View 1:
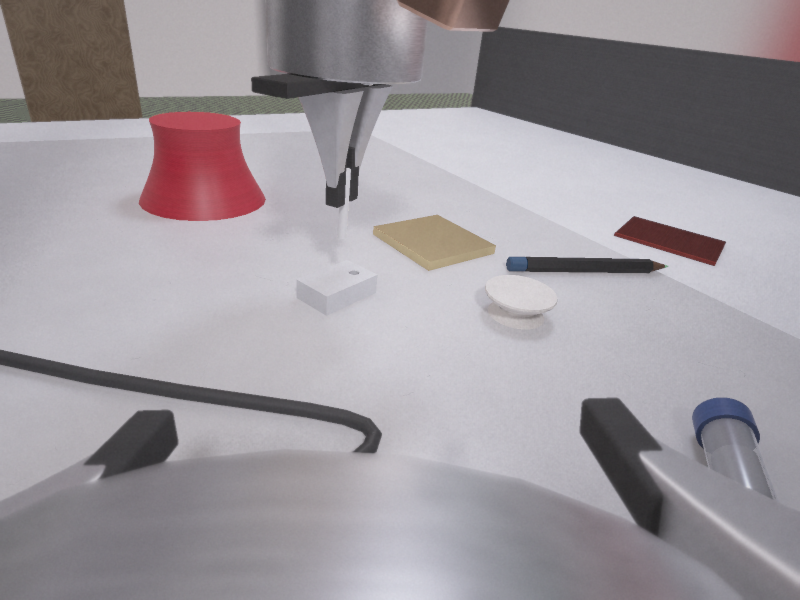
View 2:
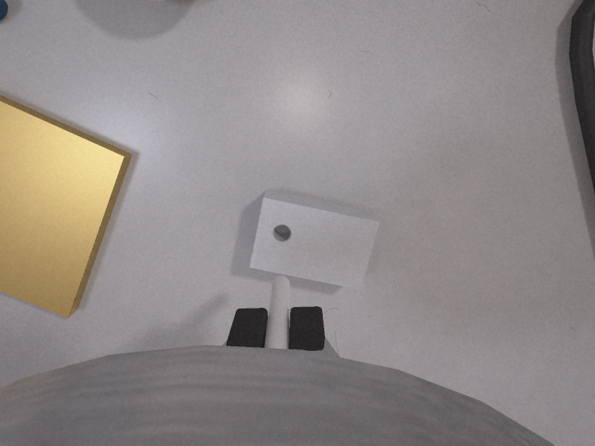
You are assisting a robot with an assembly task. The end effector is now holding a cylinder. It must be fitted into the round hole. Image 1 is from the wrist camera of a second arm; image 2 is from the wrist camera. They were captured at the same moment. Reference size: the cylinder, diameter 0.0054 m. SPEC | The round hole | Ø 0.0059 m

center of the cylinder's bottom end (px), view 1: (341, 237)
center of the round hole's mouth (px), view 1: (354, 272)
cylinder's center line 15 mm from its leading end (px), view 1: (343, 212)
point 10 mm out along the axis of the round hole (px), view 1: (354, 256)
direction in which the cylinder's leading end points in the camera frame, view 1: [-0.12, 0.84, 0.53]
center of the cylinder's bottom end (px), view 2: (280, 283)
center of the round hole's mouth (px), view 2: (281, 233)
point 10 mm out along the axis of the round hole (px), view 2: (280, 243)
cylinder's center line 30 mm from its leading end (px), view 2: (277, 335)
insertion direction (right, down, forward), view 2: [0.01, -0.28, 0.96]
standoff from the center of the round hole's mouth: 20.0 mm
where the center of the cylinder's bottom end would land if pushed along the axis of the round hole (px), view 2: (283, 259)
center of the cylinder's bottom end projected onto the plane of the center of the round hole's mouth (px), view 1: (340, 268)
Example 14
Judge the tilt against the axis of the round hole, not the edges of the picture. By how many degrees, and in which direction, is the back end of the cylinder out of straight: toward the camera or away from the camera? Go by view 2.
3°, toward the camera
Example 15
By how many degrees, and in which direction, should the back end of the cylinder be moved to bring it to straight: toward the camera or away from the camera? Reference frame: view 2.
3°, away from the camera
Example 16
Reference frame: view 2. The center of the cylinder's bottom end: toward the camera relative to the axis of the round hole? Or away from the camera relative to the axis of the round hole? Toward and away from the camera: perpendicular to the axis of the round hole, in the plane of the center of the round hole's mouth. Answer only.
away
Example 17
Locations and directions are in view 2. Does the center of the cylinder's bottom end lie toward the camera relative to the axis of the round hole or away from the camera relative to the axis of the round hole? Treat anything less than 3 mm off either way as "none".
away
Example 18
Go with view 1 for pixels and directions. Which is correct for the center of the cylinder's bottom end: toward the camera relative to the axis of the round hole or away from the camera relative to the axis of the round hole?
away
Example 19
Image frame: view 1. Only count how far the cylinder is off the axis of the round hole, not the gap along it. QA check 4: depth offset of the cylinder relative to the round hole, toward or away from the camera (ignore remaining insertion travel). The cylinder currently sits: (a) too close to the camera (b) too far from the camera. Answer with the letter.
b
